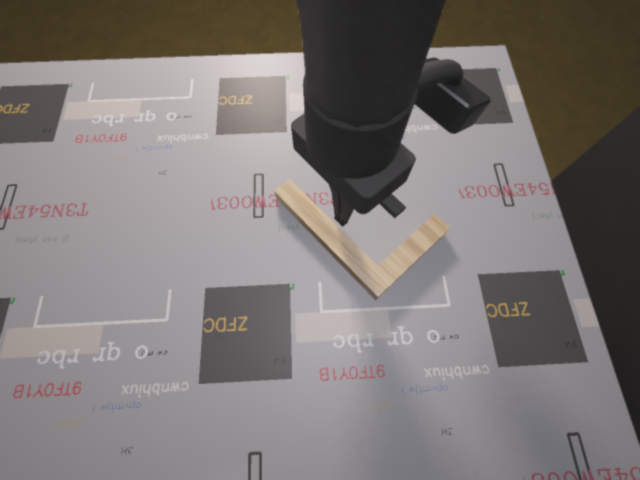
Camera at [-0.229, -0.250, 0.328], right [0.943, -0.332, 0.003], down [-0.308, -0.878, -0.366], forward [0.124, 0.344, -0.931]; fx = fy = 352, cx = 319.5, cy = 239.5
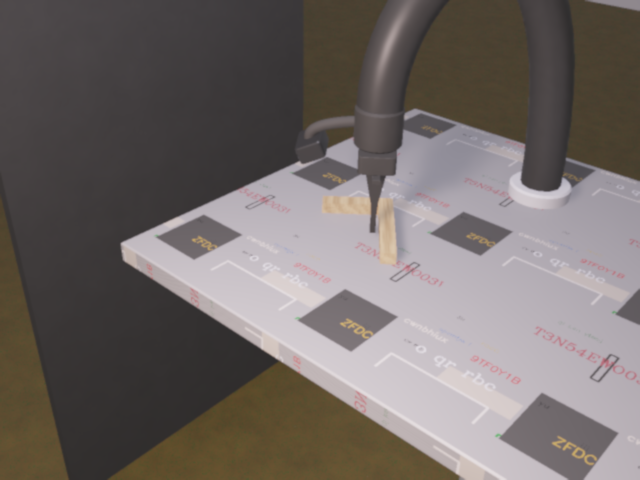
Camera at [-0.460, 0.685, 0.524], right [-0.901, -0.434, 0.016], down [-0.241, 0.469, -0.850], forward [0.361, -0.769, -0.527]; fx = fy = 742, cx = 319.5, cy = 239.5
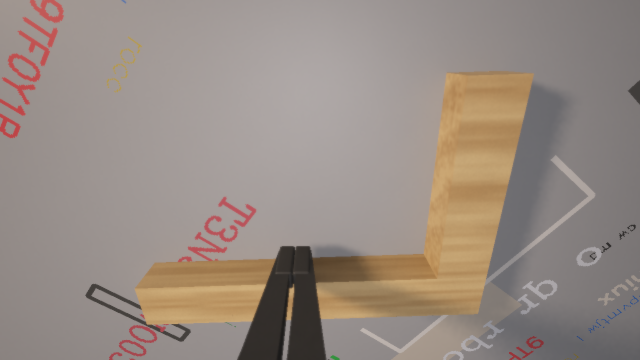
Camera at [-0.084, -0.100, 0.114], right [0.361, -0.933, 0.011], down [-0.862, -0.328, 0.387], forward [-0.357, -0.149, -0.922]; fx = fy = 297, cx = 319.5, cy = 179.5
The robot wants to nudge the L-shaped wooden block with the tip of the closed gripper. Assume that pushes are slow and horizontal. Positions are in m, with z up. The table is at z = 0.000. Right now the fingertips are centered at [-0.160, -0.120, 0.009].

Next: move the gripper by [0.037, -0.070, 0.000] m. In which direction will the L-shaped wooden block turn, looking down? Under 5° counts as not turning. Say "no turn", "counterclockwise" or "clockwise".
no turn

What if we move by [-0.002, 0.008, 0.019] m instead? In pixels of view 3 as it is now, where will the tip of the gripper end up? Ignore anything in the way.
[270, 283]
